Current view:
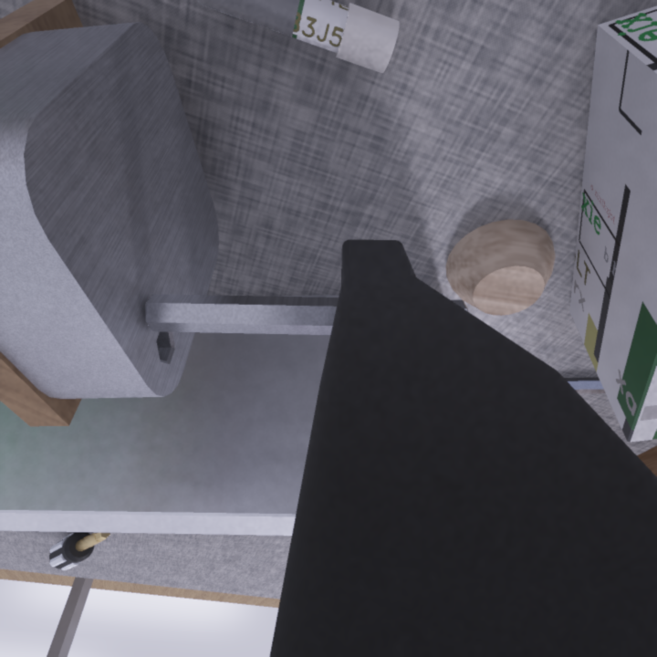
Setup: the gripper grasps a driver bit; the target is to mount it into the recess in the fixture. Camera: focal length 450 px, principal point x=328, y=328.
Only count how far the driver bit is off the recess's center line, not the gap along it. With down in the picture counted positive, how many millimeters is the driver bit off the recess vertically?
-6.9 mm
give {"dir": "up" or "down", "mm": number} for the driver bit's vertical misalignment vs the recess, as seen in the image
{"dir": "up", "mm": 6.9}
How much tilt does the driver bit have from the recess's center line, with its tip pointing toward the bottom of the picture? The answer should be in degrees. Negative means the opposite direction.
-3
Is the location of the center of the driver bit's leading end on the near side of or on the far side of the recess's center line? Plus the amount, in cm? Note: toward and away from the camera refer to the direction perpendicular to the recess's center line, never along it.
Near side, 0.74 cm
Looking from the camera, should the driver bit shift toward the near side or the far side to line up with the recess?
Far side
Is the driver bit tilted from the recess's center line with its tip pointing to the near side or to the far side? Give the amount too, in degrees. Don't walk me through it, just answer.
Near side, 4°
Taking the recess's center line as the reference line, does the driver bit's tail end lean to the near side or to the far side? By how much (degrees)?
Far side, 4°
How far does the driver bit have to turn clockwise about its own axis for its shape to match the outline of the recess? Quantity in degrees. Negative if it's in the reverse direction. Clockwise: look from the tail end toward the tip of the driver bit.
-17
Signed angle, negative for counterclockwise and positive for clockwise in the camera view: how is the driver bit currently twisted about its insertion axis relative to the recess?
17°
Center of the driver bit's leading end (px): x=150, y=312
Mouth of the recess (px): x=166, y=344
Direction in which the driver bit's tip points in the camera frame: [-1.00, -0.02, 0.02]
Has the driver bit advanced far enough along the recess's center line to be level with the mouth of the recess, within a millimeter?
Yes
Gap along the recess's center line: 0.04 cm
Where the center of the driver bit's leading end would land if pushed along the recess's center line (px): x=149, y=312
